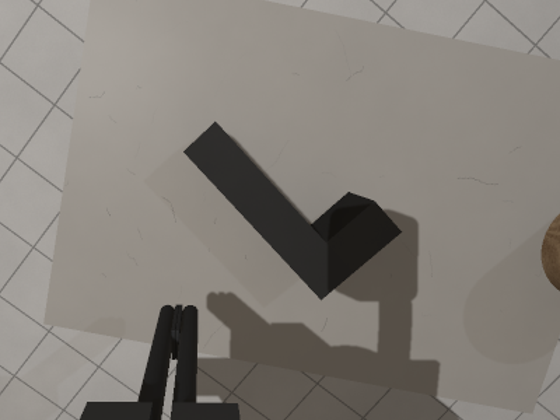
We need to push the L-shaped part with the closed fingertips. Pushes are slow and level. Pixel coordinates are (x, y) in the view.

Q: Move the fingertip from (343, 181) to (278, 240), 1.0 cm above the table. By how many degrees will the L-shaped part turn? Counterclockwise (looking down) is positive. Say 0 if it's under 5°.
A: -23
